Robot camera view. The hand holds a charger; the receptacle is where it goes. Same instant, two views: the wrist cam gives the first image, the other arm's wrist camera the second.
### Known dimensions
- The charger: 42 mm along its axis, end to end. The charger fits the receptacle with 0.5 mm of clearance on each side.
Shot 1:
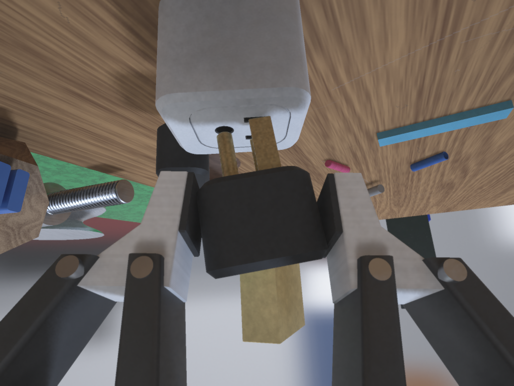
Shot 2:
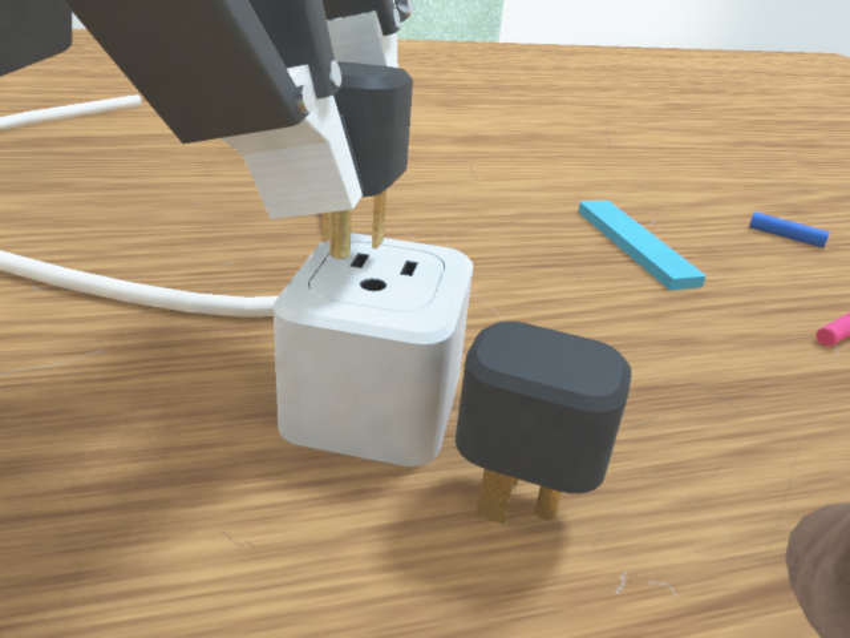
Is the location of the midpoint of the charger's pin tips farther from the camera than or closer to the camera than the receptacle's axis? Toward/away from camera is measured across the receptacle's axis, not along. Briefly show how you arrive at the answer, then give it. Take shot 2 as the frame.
Shot 2: tip at (347, 248), receptacle at (379, 273)
Shot 1: tip at (242, 131), receptacle at (241, 129)
Let g be the gap along the axis, d the offset away from shot 2's camera, and s the offset to the right in shot 2
s ≈ -8.0 mm
In shot 2 it looks 5.6 mm out along the axis: 0.88 g + 0.47 d + 0.01 s = 5.6
In shot 1 it looks 0.4 mm across the axis (right is positive): 0.96 d + 0.28 s = 0.4
Solving: g = 5.0 mm, d = 2.8 mm
Answer: farther
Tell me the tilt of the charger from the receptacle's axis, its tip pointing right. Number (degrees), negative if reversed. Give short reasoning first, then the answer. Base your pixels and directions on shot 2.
Tip at (347, 248)
30 mm back along its center line: (351, 122)
If it were straight, that would be at (349, 126)
The difference has a component of 1.5 px right
At about 4.51 px/mm, that's 1.5 / 4.51 = 0.3 mm
Its rear end leans asin(0.3 / 30) = 1° that way, so its tip points left
Answer: -1
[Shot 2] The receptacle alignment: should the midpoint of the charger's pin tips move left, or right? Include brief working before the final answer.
Tip at (347, 248), receptacle at (379, 273)
Gap along the axis ≈ 5.0 mm
Pushed straight in, it lands at (346, 267)
Its miss has a component of 32.8 px left
Scale that way ≈ 4.09 px/mm
Offset = 32.8 / 4.09 = 8.0 mm
Answer: right
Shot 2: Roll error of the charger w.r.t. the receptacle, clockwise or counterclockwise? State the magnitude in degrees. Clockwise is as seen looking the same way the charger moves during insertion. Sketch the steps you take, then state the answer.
Across its tip, its midline runs from (319, 244) to (375, 252)
Matched to the receptacle, that would run from (319, 244) to (375, 252)
So it's rolled about 0°
Answer: 0 degrees
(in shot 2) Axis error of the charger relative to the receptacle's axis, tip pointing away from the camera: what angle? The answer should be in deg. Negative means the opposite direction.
-7
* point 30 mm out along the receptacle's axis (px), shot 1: (246, 216)
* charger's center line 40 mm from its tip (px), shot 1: (267, 263)
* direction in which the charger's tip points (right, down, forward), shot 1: [-0.18, -0.95, 0.26]
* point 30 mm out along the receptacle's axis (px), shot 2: (385, 154)
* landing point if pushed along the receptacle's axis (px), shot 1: (242, 116)
